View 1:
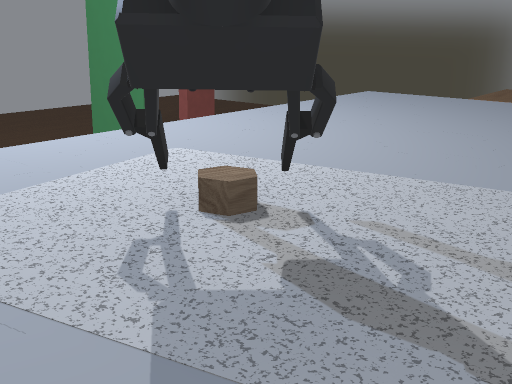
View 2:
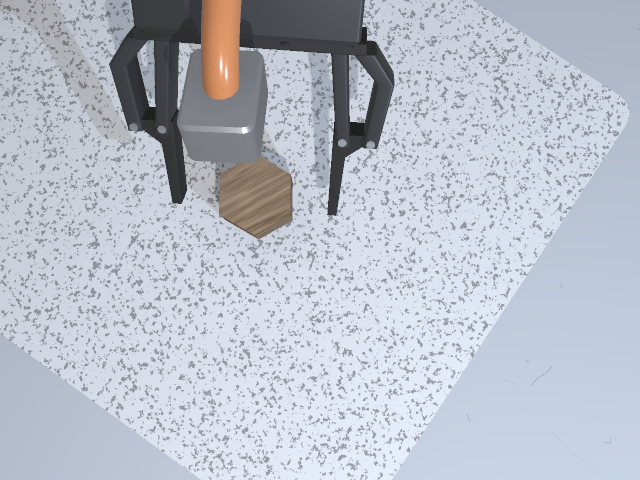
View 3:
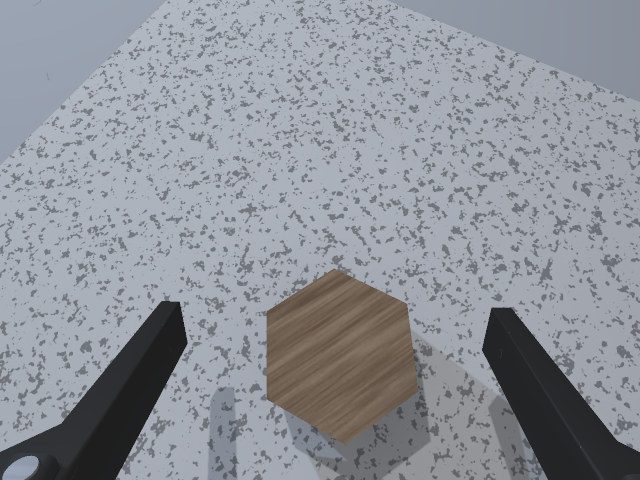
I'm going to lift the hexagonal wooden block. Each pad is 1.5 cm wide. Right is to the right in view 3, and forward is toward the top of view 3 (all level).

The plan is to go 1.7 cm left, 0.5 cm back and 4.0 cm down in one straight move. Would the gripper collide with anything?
Yes
